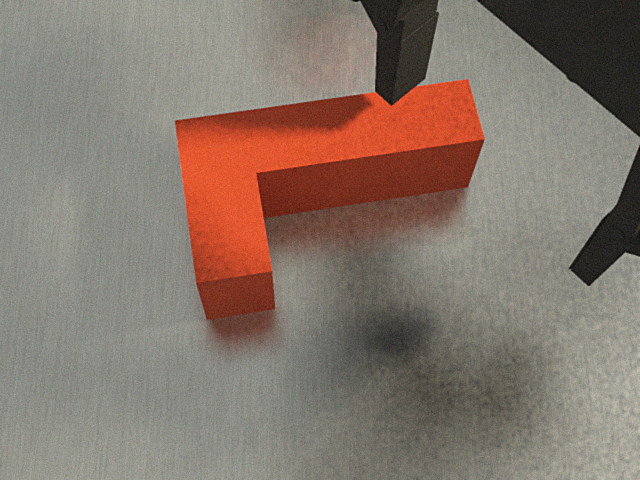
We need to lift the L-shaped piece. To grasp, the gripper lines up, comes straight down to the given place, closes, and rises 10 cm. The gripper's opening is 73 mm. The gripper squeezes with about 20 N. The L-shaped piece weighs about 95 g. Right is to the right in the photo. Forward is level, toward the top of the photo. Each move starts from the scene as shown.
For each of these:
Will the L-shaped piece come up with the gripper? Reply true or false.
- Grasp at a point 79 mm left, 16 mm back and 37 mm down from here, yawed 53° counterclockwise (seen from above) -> true
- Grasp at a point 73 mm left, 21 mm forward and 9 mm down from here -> false
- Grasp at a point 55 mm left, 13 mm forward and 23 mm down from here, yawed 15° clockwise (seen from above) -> true
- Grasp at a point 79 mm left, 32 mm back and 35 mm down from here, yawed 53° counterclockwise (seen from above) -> true
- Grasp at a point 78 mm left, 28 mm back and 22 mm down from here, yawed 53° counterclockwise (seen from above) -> true
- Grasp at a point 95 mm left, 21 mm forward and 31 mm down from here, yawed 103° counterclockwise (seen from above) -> false
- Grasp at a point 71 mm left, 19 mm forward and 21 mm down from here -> true
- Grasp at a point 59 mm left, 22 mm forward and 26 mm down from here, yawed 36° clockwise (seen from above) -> true
